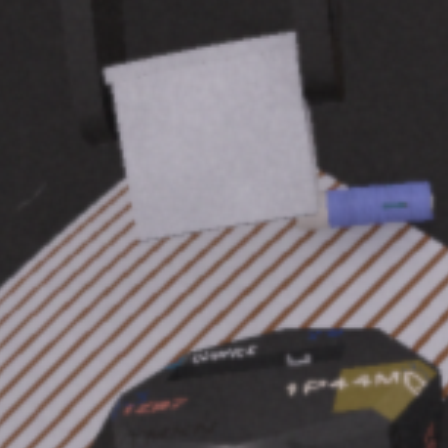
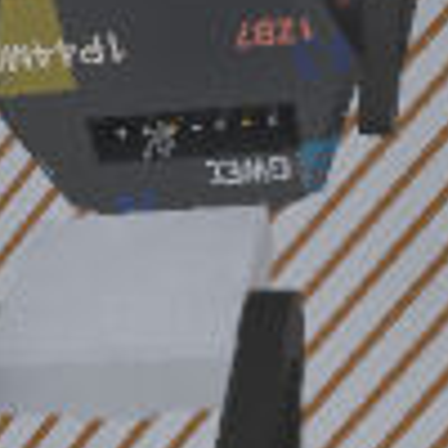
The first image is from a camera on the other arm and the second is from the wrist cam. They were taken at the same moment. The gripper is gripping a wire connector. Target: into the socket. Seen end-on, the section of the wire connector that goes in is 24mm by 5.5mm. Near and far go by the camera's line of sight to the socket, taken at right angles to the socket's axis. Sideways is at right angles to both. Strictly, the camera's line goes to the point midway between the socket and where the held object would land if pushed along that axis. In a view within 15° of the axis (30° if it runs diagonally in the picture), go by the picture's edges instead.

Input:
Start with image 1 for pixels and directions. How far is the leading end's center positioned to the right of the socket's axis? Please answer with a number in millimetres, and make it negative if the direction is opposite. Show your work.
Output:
Leading end at (230, 224), socket at (255, 362)
Gap along the axis ≈ 19.2 mm
Pushed straight in, it lands at (255, 362)
Its miss has a component of 0.5 px to the right
Scale that way ≈ 7.26 px/mm
Offset = 0.5 / 7.26 = 0.1 mm
Answer: 0.1

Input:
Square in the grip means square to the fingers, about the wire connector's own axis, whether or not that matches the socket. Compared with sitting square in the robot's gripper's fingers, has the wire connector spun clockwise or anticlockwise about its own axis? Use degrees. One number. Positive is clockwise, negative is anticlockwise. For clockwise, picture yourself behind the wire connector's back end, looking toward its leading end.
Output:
-3
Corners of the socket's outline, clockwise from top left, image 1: (176, 365), (345, 343), (342, 359), (165, 381)
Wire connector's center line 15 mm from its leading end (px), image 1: (212, 110)
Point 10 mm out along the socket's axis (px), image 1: (241, 292)
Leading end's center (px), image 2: (156, 232)
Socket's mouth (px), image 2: (193, 134)
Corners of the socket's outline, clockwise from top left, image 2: (85, 119), (294, 102), (303, 149), (98, 164)
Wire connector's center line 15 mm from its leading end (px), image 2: (123, 328)
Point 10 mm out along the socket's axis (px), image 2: (175, 182)
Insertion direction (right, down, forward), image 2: [0.02, -0.59, 0.80]
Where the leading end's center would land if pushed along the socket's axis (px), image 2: (192, 134)

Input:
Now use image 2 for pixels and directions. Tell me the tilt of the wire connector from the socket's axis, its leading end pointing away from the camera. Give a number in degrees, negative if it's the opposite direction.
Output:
0
